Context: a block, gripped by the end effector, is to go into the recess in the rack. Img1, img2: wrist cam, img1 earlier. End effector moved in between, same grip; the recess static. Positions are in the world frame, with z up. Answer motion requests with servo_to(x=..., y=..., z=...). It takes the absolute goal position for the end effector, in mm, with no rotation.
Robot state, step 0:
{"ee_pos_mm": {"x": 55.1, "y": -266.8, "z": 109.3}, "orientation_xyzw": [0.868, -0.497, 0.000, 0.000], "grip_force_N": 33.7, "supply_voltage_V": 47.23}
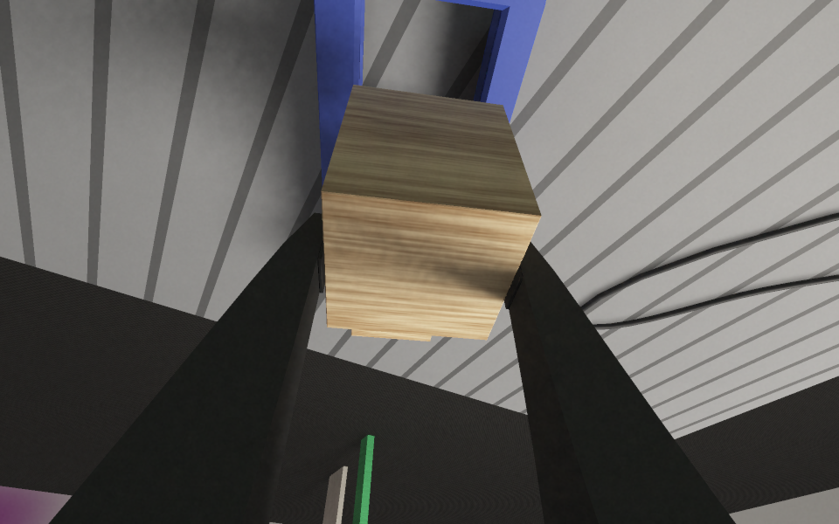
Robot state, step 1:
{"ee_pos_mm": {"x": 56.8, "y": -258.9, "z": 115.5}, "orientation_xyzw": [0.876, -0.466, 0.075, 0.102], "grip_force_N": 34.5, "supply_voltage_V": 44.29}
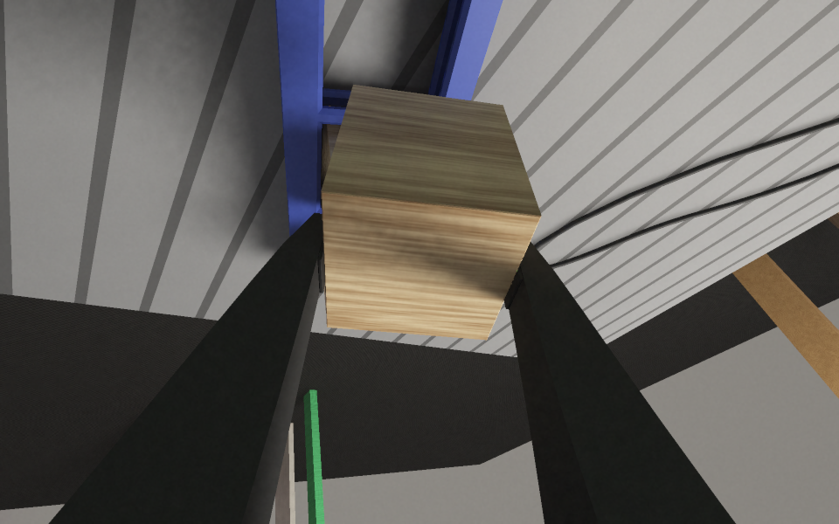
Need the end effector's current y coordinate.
-258.9
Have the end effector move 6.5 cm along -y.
servo_to(x=56.8, y=-323.9, z=115.5)
